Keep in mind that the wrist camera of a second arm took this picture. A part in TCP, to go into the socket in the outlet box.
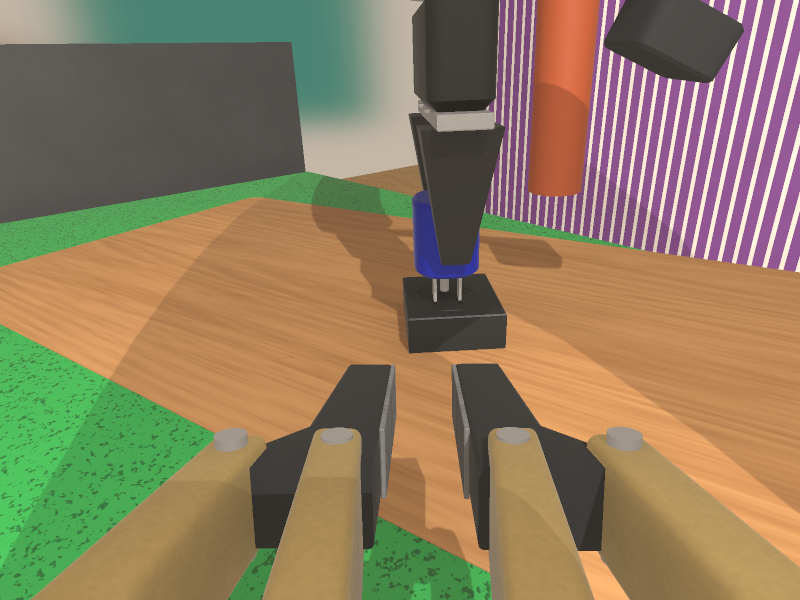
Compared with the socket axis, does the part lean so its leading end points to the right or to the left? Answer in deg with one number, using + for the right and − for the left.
0
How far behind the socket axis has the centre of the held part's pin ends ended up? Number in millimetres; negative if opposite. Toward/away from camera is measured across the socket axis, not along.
-0.1
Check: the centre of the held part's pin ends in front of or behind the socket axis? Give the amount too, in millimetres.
0.1 mm in front
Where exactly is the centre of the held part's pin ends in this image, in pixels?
(445, 295)
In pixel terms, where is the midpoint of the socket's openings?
(445, 297)
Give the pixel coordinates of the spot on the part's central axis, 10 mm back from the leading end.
(445, 277)
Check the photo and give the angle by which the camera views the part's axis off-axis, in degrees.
66
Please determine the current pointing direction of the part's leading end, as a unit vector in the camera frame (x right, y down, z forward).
[0.04, 0.91, 0.42]
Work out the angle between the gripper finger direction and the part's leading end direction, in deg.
0
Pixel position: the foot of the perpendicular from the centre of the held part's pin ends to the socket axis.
(445, 294)
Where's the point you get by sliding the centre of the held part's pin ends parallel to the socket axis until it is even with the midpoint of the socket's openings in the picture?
(445, 297)
